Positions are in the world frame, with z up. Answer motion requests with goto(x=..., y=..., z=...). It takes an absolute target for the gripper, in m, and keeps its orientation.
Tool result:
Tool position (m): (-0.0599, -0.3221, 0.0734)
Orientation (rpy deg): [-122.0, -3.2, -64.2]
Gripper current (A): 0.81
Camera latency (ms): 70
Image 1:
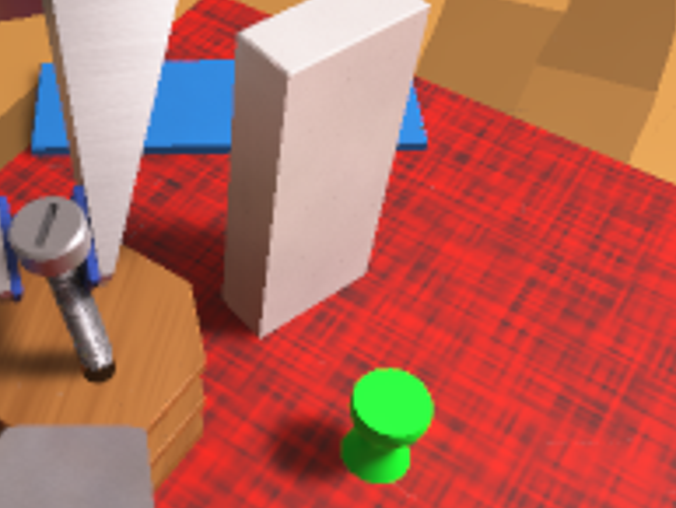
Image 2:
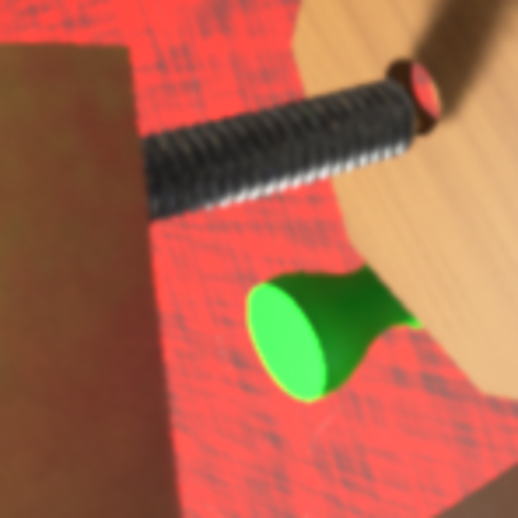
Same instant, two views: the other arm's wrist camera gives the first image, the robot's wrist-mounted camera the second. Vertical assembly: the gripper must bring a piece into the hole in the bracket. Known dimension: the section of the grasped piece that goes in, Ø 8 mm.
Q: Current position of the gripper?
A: (-0.0599, -0.3221, 0.0734)

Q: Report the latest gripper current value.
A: 0.81 A

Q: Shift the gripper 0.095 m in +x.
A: goto(x=0.0351, y=-0.3221, z=0.0734)

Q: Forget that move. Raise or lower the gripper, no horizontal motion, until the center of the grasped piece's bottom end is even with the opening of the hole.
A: goto(x=-0.0599, y=-0.3221, z=0.0699)
